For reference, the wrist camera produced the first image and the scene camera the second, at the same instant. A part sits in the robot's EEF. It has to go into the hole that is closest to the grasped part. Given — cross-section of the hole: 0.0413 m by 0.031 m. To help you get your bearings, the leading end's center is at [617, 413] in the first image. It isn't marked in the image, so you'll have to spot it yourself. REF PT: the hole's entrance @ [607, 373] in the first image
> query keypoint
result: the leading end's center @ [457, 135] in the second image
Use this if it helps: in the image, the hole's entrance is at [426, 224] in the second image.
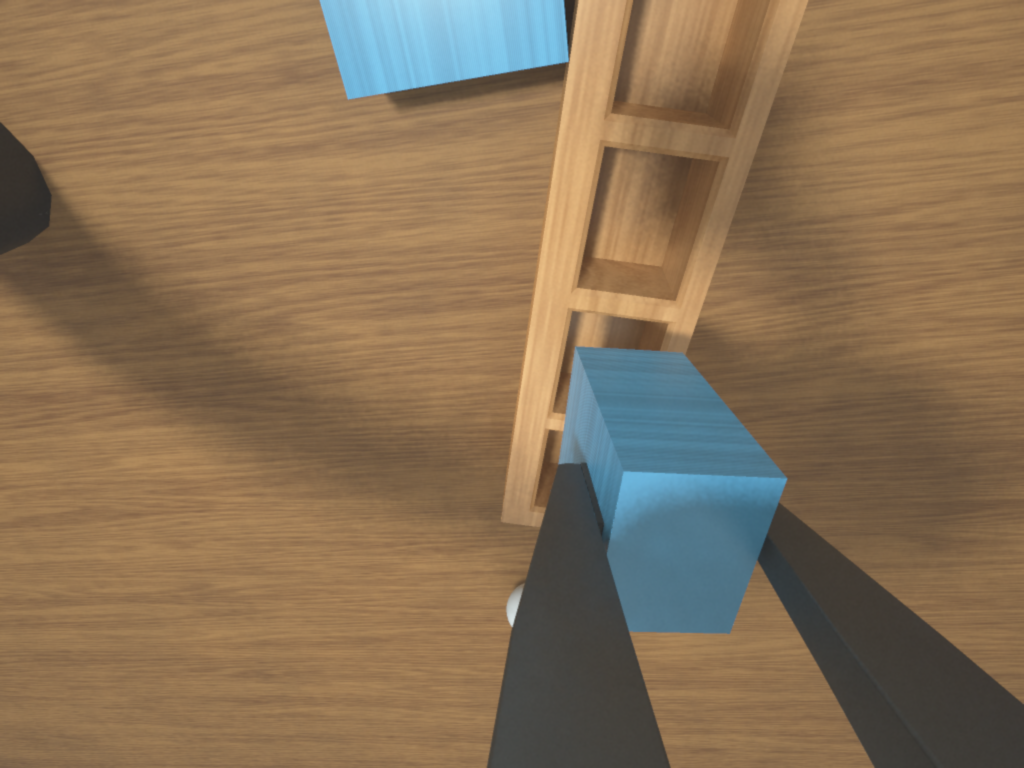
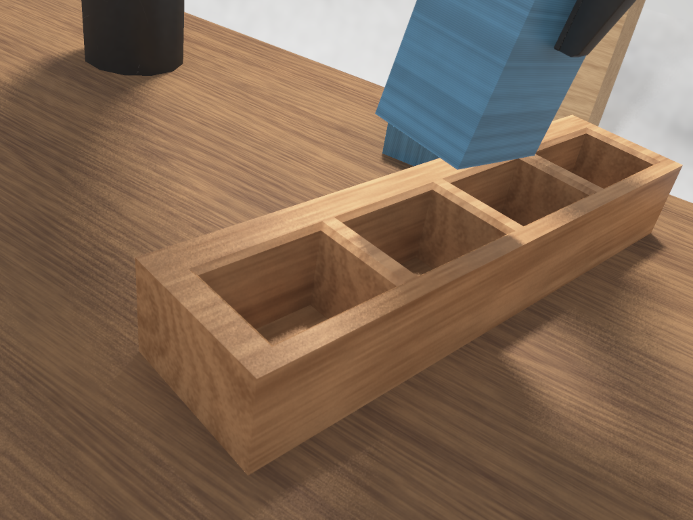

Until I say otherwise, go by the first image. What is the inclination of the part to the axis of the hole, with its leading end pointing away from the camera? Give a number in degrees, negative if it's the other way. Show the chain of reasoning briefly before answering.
Leading end at [617, 413]
50 mm back along its center line: [669, 531]
If it were straight, that would be at [638, 555]
The difference has a component of 18.0 px towards the camera
At about 3.13 px/mm, that's 18.0 / 3.13 = 5.8 mm
Its back end leans asin(5.8 / 50) = 7° that way, so its leading end points away from the camera
So: +7
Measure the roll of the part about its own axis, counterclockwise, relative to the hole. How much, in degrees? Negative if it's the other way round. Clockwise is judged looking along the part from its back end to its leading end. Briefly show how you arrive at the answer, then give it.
Across its leading end, its midline runs from [566, 410] to [667, 415]
Matched to the hole, that would run from [566, 409] to [667, 417]
So it's rolled about 2° counterclockwise
So: +2
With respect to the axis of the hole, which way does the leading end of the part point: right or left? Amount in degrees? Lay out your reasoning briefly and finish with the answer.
Leading end at [617, 413]
50 mm back along its center line: [669, 531]
If it were straight, that would be at [638, 555]
The difference has a component of 33.6 px right
At about 4.86 px/mm, that's 33.6 / 4.86 = 6.9 mm
Its back end leans asin(6.9 / 50) = 8° that way, so its leading end points left
So: 8° left
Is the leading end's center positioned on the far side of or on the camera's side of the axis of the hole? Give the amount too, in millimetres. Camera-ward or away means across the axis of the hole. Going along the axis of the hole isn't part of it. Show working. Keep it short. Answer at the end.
The first image: leading end at [617, 413], hole at [607, 373]
The second image: leading end at [457, 135], hole at [426, 224]
Let g be the gap along the axis, d the offset away from the first image's camera, and s the offset to the right in the first image
s ≈ 1.3 mm
In the first image it looks 11.8 mm out along the axis: 0.55 g + 0.83 d - 0.01 s = 11.8
In the second image it looks 26.2 mm out along the axis: 0.86 g - 0.49 d - 0.14 s = 26.2
Solving: g = 28.2 mm, d = -4.4 mm
So: 4.4 mm to the camera's side
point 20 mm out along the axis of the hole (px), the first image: [612, 409]
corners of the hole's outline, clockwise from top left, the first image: [572, 313], [669, 326], [637, 426], [552, 415]
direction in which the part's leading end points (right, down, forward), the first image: [-0.04, -0.44, 0.90]
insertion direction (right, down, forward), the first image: [0.07, -0.56, 0.82]
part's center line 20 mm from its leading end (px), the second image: [487, 68]
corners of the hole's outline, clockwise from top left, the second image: [341, 218], [433, 185], [508, 229], [418, 271]
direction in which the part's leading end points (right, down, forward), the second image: [-0.31, 0.80, 0.52]
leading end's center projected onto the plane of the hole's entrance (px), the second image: [436, 219]
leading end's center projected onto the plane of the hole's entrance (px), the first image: [609, 361]
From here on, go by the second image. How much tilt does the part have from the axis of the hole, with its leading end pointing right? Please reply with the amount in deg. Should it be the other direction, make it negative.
-9
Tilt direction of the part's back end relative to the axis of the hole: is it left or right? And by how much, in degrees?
9° right
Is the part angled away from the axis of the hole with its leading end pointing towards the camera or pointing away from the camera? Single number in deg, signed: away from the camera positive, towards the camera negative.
-4
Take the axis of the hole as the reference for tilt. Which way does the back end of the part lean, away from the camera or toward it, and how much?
Away from the camera, 4 degrees.
